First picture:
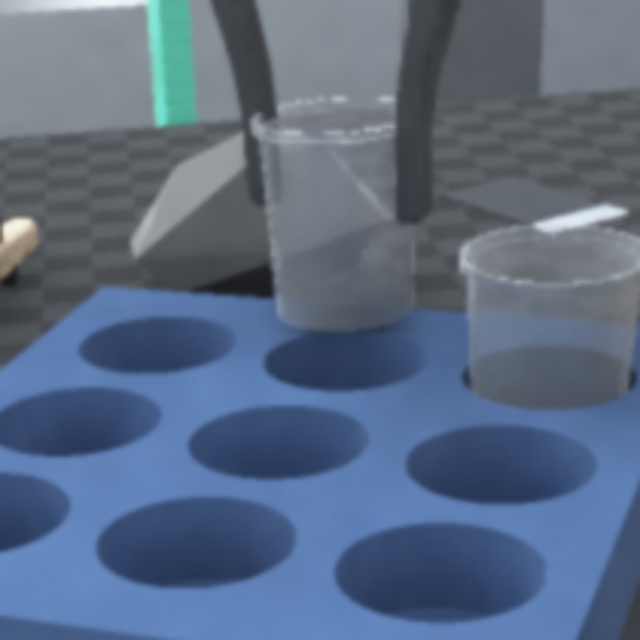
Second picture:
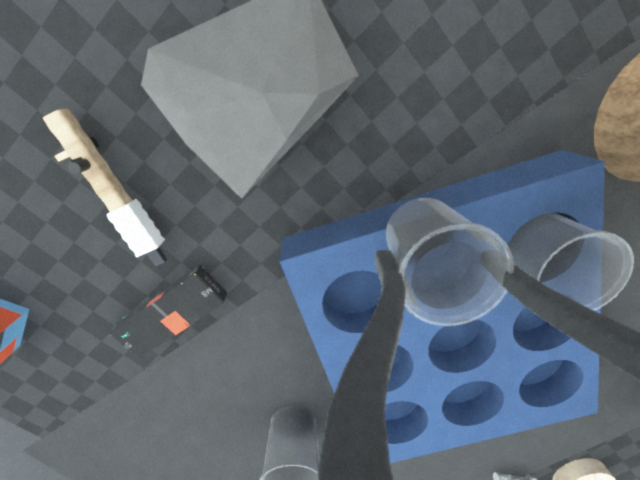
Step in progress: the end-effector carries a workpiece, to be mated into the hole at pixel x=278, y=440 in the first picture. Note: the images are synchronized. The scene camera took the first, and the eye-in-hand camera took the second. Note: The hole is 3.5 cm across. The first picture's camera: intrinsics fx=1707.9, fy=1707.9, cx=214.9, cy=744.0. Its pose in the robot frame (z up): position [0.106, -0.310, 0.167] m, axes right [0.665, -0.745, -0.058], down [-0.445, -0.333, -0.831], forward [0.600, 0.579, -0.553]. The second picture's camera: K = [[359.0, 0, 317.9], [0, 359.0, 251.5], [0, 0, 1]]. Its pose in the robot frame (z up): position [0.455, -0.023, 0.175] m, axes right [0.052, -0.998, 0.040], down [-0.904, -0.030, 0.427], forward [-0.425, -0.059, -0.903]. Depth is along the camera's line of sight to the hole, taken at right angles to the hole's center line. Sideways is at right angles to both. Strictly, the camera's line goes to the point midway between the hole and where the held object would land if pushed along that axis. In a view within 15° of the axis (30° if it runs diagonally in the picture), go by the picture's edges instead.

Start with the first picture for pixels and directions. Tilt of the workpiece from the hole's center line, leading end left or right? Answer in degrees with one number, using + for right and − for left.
1.0
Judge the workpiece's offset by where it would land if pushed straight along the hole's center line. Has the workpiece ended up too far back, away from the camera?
Yes
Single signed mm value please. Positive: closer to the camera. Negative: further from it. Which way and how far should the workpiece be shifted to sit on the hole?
69
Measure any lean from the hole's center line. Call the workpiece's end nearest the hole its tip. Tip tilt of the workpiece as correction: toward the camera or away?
As correction, the tip should be tilted 2.5° away from the camera.
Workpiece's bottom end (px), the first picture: [345, 309]
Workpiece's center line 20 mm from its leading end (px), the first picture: [341, 220]
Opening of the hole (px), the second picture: [462, 346]
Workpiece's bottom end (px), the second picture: [421, 231]
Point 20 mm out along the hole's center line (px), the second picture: [479, 375]
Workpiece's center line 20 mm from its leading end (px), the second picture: [434, 250]
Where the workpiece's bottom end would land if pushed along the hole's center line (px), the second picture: [420, 231]
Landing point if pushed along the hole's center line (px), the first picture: [345, 313]
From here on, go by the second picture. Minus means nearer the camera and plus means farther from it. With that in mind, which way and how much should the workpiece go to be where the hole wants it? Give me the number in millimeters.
+69 mm
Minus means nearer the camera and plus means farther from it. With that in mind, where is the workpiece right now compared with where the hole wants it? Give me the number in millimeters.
-69 mm
